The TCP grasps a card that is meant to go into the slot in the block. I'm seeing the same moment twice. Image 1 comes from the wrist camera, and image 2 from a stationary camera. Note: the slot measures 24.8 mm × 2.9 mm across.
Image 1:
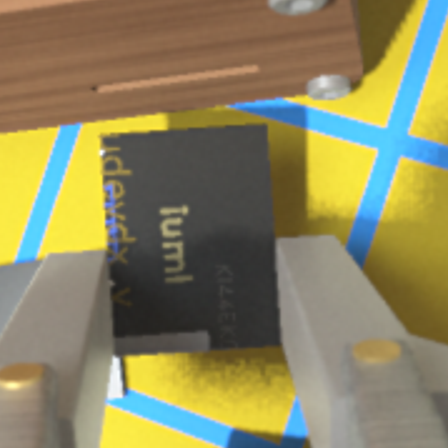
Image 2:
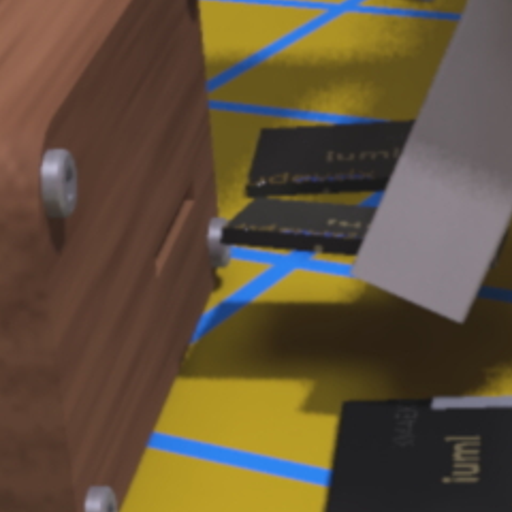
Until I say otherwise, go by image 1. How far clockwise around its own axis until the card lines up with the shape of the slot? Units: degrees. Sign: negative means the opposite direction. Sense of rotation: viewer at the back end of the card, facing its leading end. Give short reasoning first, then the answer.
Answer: Across its leading end, its midline runs from (99, 134) to (266, 123)
Matched to the slot, that would run from (103, 137) to (265, 121)
So it's rolled about 13° clockwise
=> -13

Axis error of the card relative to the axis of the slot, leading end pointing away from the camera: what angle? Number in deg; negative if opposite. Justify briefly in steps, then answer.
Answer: If it were straight, the card would be seen about 75° from end-on
It's seen about 82° from end-on
Its back end leans 82 - 75 = 7° away from the camera, so its leading end points towards the camera
=> -7

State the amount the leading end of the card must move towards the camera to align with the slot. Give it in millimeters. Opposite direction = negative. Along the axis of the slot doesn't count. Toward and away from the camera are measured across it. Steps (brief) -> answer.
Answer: Image 1: leading end at (183, 129), slot at (174, 79)
Image 2: leading end at (237, 219), slot at (175, 226)
Let g be the gap along the axis, d the offset away from image 1's camera, and s the offset to the right in image 1
s ≈ 0.9 mm
In image 1 it looks 7.1 mm out along the axis: 0.95 g + 0.3 d = 7.1
In image 2 it looks -0.7 mm across the axis (down is positive): 0.99 d - 0.15 s = -0.7
Solving: g = 7.7 mm, d = -0.6 mm
=> -0.6

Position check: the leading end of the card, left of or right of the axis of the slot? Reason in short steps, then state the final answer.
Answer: Leading end at (183, 129), slot at (174, 79)
Gap along the axis ≈ 7.6 mm
Pushed straight in, it lands at (180, 77)
Its miss has a component of 6.1 px right
Scale that way ≈ 6.91 px/mm
Offset = 6.1 / 6.91 = 0.9 mm
=> right

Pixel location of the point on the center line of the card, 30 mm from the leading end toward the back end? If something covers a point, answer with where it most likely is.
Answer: (197, 337)

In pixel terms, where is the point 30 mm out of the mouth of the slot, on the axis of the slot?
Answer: (187, 284)

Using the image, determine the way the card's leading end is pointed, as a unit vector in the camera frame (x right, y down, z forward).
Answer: [-0.07, -1.00, -0.01]

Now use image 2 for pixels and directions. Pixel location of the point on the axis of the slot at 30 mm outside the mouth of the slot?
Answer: (421, 220)

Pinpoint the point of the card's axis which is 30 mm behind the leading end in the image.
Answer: (485, 241)

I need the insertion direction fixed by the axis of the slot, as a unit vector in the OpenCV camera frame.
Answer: [-0.96, -0.01, 0.26]

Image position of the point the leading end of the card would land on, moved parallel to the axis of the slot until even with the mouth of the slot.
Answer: (176, 221)
